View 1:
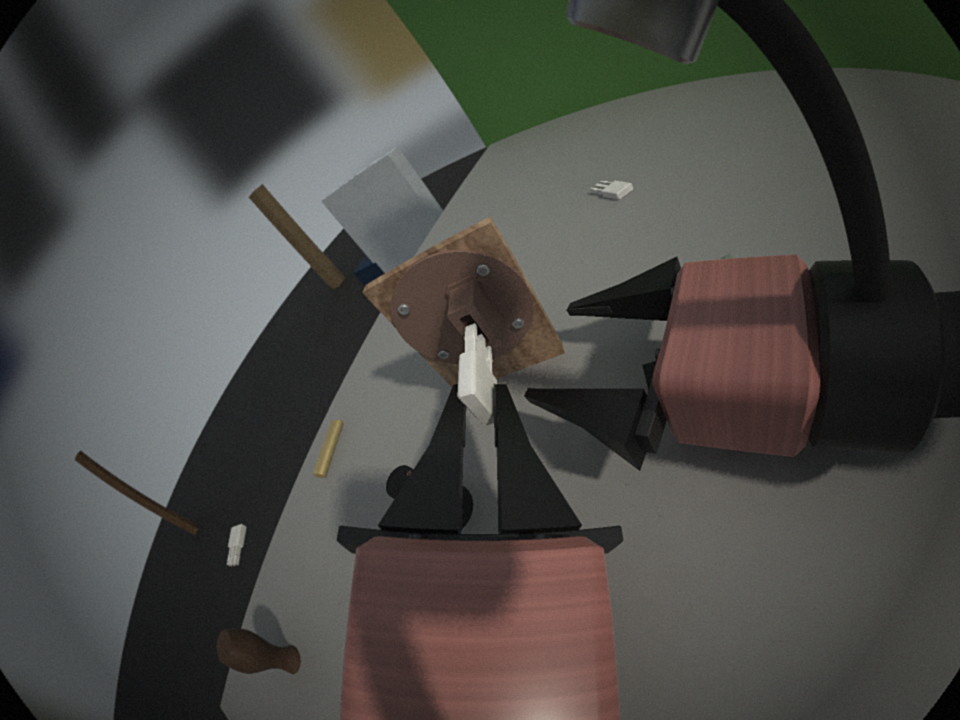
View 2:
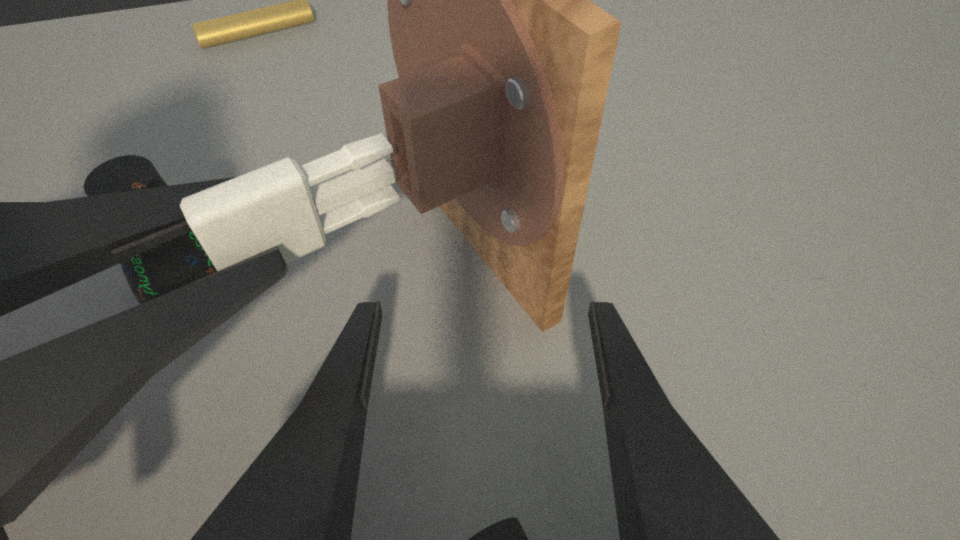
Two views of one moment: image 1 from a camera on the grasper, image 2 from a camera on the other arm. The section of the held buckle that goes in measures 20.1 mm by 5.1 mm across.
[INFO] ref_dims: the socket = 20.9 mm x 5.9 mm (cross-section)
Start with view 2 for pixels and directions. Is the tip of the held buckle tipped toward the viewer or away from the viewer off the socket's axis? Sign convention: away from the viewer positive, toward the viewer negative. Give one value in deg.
0
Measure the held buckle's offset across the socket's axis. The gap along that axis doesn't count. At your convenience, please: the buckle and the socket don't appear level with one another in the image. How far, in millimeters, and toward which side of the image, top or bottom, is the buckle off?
Toward the bottom, 2.2 mm
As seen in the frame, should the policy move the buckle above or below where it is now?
Above
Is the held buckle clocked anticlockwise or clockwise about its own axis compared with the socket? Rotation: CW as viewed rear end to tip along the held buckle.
clockwise
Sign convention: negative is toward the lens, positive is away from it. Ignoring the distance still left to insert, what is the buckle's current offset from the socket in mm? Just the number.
1.1
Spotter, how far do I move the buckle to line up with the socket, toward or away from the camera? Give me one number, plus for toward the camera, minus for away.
+1.1 mm
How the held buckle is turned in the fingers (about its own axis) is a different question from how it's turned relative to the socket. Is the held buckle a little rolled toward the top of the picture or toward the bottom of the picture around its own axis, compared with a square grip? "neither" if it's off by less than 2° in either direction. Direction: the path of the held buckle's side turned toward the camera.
up
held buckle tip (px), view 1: (478, 337)
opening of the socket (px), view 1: (475, 330)
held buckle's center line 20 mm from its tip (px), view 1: (478, 368)
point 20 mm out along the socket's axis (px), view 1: (474, 360)
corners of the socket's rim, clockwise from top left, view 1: (458, 318), (469, 313), (490, 342), (480, 346)
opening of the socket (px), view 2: (401, 153)
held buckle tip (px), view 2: (390, 168)
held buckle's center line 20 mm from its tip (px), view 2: (309, 203)
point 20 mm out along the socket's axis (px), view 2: (320, 187)
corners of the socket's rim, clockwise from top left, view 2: (389, 109), (402, 124), (411, 193), (400, 178)
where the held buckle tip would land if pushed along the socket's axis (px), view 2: (403, 162)
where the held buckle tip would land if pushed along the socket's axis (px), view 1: (478, 333)
